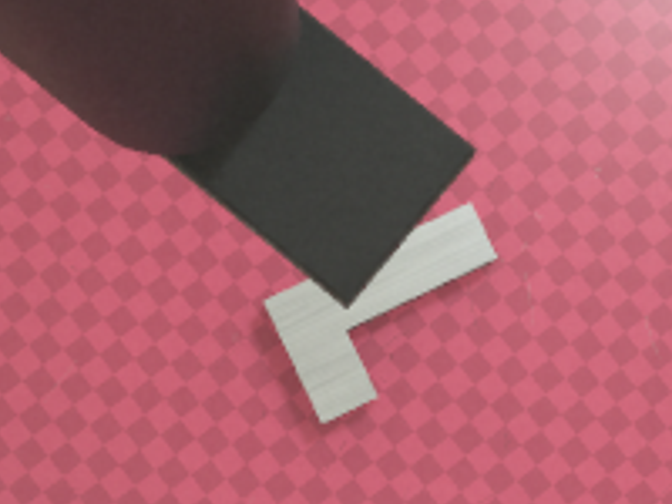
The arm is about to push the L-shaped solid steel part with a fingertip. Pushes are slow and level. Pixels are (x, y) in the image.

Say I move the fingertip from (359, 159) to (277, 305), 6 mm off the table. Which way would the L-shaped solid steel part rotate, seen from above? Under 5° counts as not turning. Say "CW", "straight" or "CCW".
CCW
